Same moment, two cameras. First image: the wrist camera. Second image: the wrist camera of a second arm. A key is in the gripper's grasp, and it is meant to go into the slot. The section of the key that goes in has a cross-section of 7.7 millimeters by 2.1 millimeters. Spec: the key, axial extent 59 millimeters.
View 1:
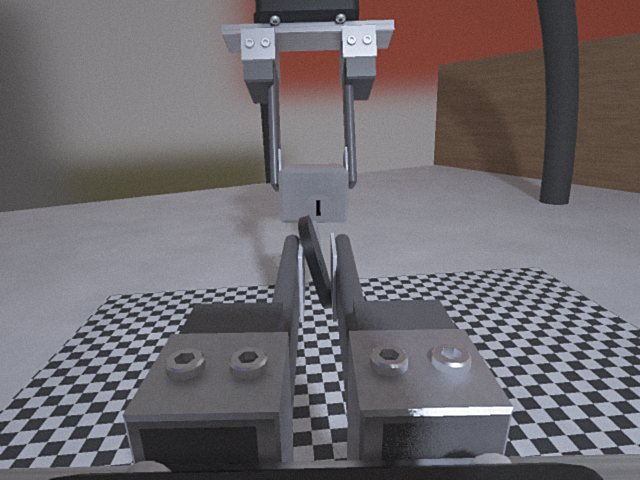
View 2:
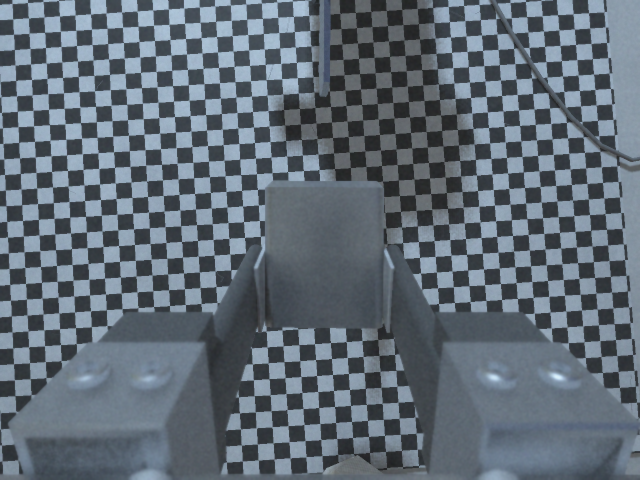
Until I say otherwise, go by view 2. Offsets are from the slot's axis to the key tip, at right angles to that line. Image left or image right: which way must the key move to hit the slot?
Image left
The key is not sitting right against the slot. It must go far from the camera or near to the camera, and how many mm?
Near to the camera, by 3.6 mm.
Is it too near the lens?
No
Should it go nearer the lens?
Yes
